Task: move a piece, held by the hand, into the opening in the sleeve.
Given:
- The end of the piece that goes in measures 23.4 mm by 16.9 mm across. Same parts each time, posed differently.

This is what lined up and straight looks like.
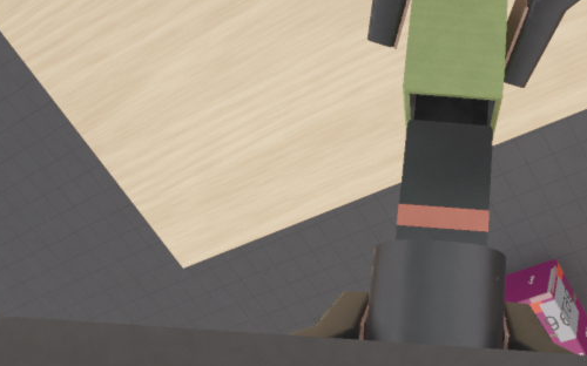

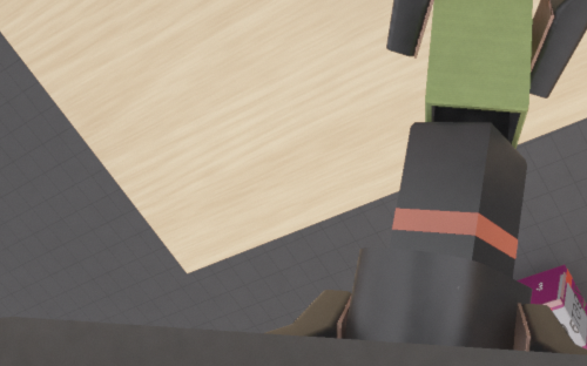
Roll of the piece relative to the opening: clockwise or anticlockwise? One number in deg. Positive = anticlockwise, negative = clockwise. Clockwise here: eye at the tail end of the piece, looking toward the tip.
24
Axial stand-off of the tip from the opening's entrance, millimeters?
2 mm

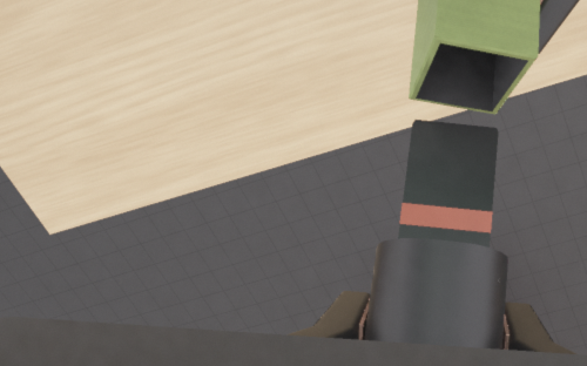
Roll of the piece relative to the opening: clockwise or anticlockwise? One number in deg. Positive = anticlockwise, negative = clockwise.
12
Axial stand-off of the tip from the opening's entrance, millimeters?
9 mm
